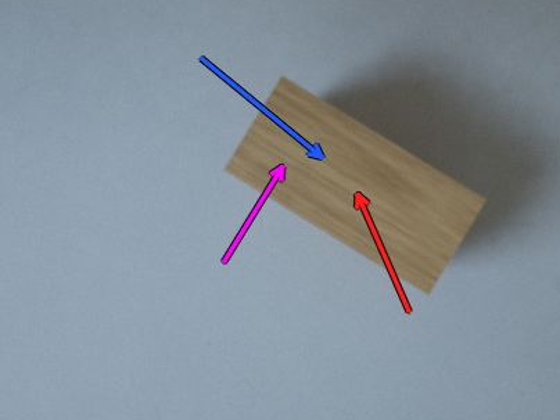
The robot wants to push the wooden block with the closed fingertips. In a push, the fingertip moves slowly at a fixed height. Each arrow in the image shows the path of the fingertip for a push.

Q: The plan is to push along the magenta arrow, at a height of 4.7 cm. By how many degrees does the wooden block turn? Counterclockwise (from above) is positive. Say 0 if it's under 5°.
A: -21
